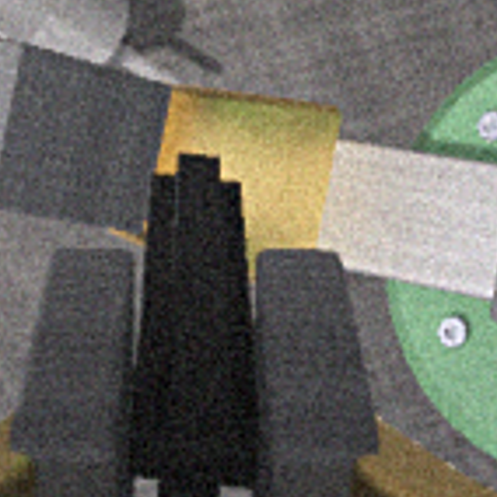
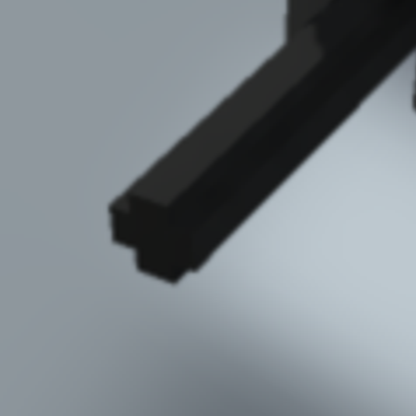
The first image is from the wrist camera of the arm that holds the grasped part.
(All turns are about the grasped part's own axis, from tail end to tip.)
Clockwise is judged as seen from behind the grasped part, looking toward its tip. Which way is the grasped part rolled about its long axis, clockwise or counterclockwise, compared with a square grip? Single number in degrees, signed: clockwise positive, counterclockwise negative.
6
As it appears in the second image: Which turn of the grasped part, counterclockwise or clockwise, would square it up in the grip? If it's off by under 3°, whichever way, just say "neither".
Clockwise
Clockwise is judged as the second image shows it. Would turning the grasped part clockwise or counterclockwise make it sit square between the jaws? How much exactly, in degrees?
6° clockwise
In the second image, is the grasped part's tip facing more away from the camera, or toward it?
Toward
